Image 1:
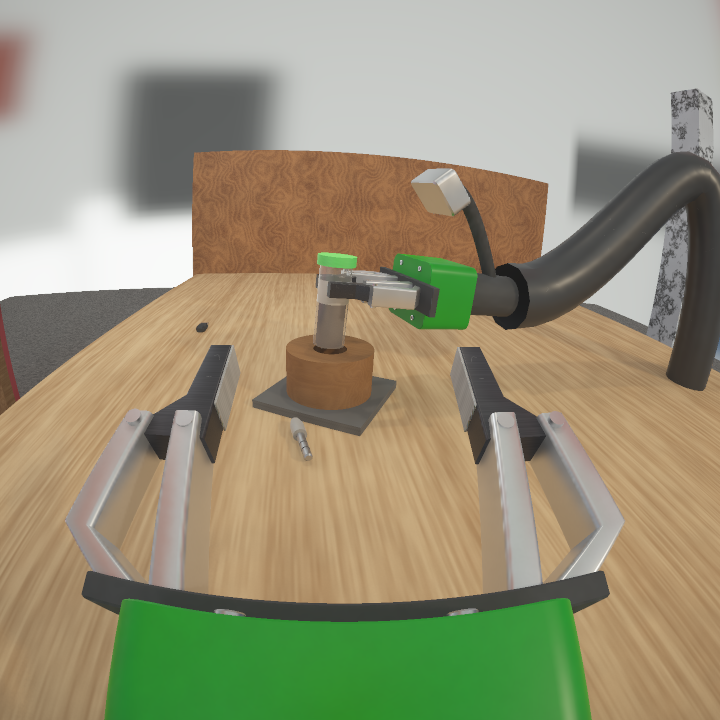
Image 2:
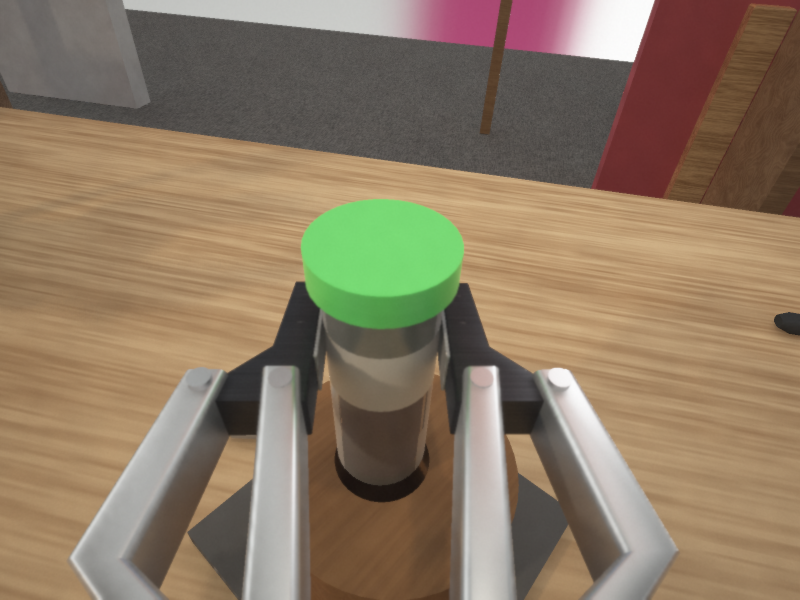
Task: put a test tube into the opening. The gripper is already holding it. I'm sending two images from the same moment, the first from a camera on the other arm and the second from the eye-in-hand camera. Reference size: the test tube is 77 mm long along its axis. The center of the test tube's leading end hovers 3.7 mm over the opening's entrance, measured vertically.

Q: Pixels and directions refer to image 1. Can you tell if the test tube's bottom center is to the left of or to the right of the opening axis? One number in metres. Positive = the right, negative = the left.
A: -0.0015
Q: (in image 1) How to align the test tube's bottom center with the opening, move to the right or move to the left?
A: right
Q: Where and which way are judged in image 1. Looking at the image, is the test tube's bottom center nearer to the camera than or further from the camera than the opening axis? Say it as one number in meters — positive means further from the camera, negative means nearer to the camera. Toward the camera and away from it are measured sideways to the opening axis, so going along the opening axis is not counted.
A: -0.0010
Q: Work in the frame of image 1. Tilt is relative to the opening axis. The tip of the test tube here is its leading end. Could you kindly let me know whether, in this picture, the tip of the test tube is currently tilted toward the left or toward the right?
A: The tip is tilted toward the left.
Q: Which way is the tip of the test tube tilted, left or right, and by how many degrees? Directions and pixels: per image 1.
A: Left, 3 degrees
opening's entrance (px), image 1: (330, 348)
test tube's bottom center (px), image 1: (328, 344)
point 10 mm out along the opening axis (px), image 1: (330, 337)
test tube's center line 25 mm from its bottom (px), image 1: (331, 316)
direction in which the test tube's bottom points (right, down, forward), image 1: [-0.12, 0.93, 0.35]
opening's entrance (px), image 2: (382, 456)
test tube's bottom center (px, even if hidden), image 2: (381, 444)
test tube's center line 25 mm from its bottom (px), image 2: (381, 396)
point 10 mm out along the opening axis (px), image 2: (383, 437)
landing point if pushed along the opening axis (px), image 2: (380, 451)
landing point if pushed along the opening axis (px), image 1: (328, 348)
